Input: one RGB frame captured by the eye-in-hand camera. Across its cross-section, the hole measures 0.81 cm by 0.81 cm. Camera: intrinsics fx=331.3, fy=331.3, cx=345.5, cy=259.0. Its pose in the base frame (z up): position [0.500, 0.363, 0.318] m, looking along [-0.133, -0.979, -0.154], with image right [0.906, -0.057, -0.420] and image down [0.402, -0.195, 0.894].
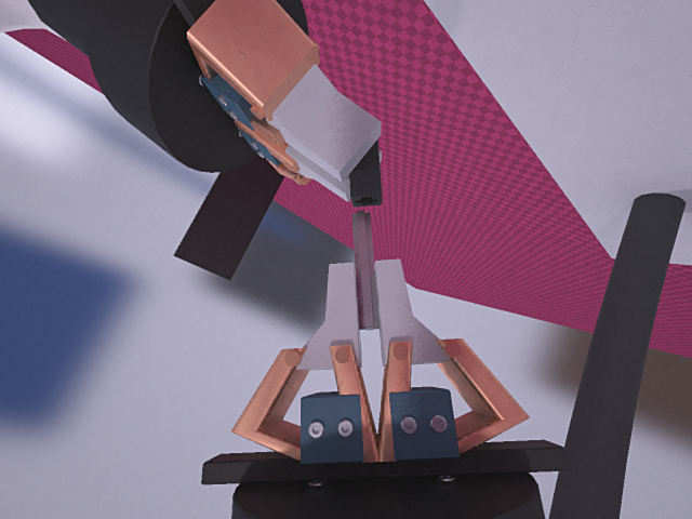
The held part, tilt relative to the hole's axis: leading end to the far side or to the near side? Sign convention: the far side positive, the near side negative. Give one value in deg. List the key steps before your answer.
If it were straight, the held part would be seen about 71° from end-on
It's seen about 63° from end-on
Its tail end leans 71 - 63 = 8° to the near side, so its leading end points to the far side
So: 8

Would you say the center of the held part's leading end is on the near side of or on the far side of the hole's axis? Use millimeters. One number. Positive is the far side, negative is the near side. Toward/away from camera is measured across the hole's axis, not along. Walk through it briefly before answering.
Leading end at [360, 214], hole at [366, 201]
Gap along the axis ≈ 2.7 mm
Pushed straight in, it lands at [360, 207]
Its miss has a component of 6.2 px to the far side
Scale that way ≈ 0.93 px/mm
Offset = 6.2 / 0.93 = 6.7 mm
So: 6.7

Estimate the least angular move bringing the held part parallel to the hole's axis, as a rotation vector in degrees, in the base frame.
[7, -1, -4]

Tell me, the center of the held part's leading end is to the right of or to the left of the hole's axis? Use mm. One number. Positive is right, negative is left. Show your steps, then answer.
Leading end at [360, 214], hole at [366, 201]
Gap along the axis ≈ 2.7 mm
Pushed straight in, it lands at [360, 207]
Its miss has a component of 6.7 px left
Scale that way ≈ 2.62 px/mm
Offset = 6.7 / 2.62 = 2.6 mm
So: -2.6

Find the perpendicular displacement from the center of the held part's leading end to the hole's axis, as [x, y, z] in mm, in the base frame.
[2.2, 6.7, -1.1]

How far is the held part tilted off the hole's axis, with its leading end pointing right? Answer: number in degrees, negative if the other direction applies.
-1

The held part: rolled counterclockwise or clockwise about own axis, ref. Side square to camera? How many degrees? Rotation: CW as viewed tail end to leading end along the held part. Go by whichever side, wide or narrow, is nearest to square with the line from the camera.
Can't tell exactly from this view: somewhere between 10° clockwise and 18° counterclockwise. I'd look again from closer, or from another side.

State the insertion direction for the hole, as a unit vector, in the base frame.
[-0.46, 0.00, -0.89]

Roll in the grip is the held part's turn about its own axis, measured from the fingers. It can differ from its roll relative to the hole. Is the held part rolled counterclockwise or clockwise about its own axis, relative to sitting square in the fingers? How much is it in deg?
Unclear from this view: probably between 24° clockwise and 4° counterclockwise. I'd look again from closer, or from another side.
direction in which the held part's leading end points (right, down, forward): [-0.05, -0.94, 0.34]
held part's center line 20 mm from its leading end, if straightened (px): [363, 264]
